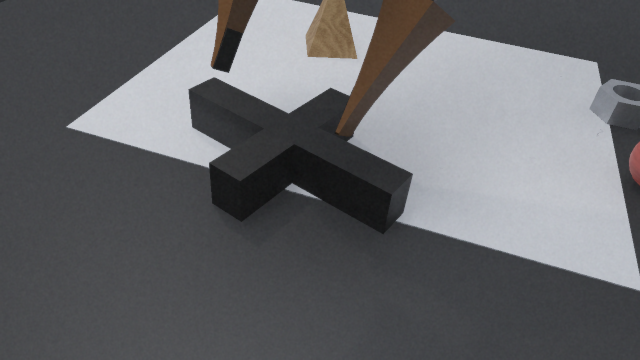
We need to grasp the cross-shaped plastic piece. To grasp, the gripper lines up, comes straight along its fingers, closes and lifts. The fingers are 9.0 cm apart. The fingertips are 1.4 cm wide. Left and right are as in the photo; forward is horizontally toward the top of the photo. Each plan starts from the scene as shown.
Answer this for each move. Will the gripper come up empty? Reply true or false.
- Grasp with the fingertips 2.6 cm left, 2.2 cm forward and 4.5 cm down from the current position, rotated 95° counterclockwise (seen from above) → false
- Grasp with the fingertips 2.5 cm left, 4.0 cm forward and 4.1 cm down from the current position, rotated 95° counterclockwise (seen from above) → false
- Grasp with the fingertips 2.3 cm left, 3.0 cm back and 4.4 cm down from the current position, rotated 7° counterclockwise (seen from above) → false
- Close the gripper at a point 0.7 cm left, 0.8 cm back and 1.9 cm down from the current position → true
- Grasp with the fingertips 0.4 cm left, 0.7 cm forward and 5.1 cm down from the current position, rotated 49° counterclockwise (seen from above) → true
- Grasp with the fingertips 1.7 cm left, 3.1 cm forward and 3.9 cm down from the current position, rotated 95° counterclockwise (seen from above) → false
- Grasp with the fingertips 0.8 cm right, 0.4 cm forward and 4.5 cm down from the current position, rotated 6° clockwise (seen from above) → true
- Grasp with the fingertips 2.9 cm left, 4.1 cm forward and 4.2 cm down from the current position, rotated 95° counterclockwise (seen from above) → false
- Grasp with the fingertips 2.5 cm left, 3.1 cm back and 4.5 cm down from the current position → false
